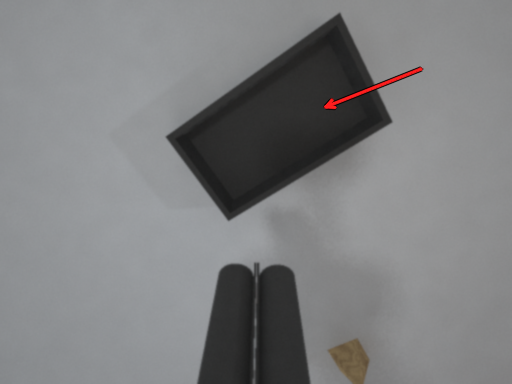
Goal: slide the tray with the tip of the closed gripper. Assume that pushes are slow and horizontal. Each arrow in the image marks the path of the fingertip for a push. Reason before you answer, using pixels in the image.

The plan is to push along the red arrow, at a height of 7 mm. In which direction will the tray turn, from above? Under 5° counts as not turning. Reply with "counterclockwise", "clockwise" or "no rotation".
Center of mass: (275, 126)
Path: (420, 69) to (326, 106)
The line of the push goes through the center of mass.
That leaves almost no lever to turn it.
Answer: no rotation
